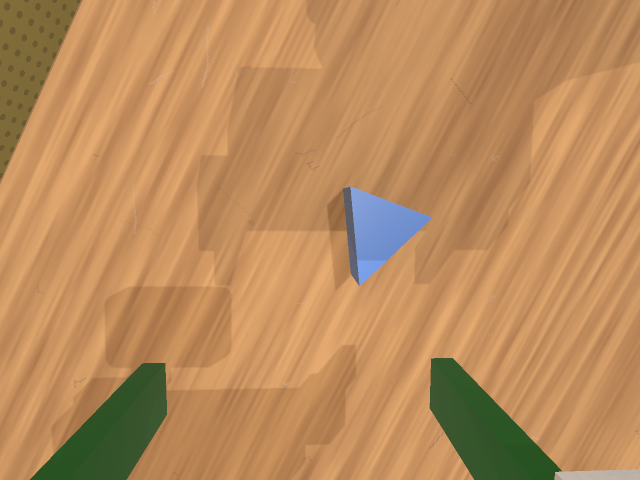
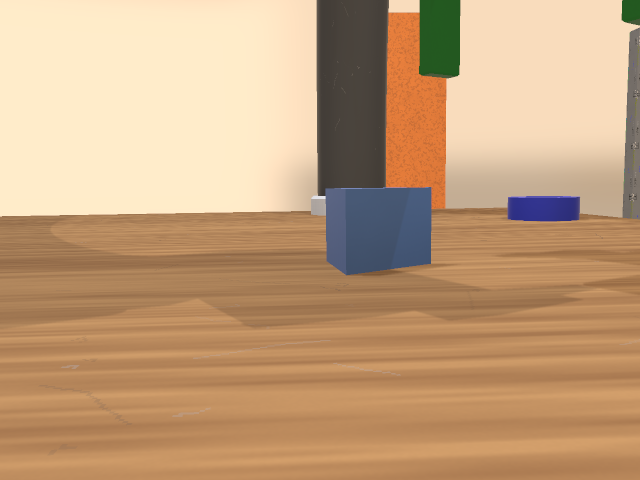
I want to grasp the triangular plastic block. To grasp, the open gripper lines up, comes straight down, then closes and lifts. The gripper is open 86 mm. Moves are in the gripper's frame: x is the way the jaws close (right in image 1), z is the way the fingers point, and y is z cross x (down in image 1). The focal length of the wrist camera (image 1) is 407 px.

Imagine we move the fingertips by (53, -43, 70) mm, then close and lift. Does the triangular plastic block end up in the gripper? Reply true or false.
true
